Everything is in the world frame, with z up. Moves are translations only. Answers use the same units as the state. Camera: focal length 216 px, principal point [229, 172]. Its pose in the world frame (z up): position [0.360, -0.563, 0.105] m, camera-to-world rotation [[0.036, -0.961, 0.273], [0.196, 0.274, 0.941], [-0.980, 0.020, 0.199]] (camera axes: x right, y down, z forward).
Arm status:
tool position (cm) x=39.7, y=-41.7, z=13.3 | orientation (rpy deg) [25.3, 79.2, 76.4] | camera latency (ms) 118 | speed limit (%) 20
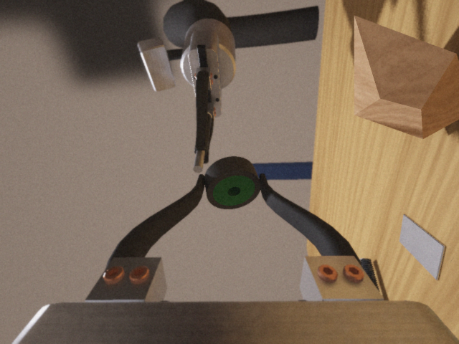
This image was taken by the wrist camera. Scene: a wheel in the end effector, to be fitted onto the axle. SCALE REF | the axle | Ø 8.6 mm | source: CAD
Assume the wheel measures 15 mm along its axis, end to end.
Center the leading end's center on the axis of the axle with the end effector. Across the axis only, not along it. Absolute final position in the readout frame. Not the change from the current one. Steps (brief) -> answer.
Now at x=39.7, y=-41.7, z=13.3
Move by x=-1.2, y=1.2, z=3.1
x: 39.7 - 1.2 = 38.5
y: -41.7 + 1.2 = -40.5
z: 13.3 + 3.1 = 16.4
=> x=38.5, y=-40.5, z=16.4
